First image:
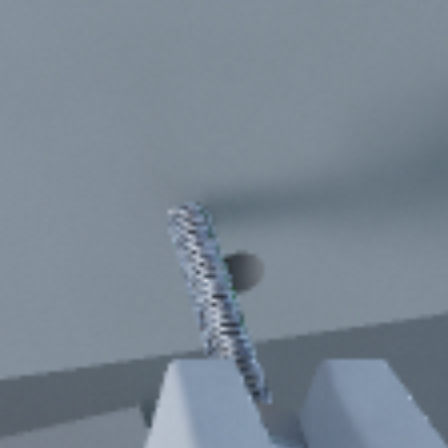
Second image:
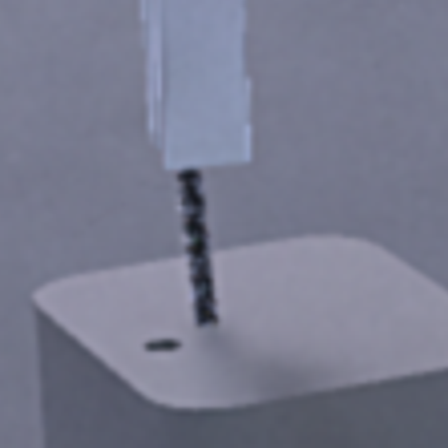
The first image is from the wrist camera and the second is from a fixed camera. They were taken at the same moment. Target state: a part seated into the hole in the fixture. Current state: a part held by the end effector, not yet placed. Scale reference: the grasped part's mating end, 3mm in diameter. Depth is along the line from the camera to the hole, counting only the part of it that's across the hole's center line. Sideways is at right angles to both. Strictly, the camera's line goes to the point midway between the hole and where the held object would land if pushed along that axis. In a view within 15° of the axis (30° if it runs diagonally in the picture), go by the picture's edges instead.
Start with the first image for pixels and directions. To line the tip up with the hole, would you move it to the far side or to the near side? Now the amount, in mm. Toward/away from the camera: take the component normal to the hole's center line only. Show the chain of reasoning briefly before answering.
The first image: tip at (187, 217), hole at (236, 273)
The second image: tip at (207, 324), hole at (162, 345)
Let g be the gap along the axis, d the offset away from the first image's camera, and s the offset to the right in the first image
s ≈ -1.4 mm
In the first image it looks -5.0 mm out along the axis: 0.72 g + 0.69 d + 0.01 s = -5.0
In the second image it looks 2.0 mm out along the axis: 0.95 g - 0.19 d - 0.24 s = 2.0
Solving: g = 0.3 mm, d = -7.5 mm
Final answer: Far side, 7.5 mm

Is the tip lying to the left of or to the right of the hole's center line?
Left

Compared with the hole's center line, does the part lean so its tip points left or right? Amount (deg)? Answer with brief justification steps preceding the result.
Tip at (187, 217)
10 mm back along its center line: (219, 317)
If it were straight, that would be at (232, 312)
The difference has a component of 13.7 px left
At about 15.42 px/mm, that's 13.7 / 15.42 = 0.9 mm
Its rear end leans asin(0.9 / 10) = 5° that way, so its tip points right
Final answer: Right, 5°
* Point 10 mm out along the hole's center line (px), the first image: (283, 370)
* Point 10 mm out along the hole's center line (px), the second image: (157, 258)
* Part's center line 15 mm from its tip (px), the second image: (191, 193)
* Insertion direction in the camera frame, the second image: [0.06, 0.99, 0.11]
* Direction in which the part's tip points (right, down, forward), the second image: [0.12, 0.99, 0.05]
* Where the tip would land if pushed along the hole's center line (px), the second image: (207, 326)
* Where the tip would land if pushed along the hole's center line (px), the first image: (186, 214)

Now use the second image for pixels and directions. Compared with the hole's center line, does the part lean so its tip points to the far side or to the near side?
Near side

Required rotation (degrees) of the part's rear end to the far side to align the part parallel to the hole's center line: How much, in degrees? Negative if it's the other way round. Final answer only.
-4

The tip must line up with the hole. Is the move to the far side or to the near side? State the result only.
Near side

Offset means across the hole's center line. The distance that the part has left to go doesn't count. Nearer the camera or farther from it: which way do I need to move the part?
Nearer the camera.
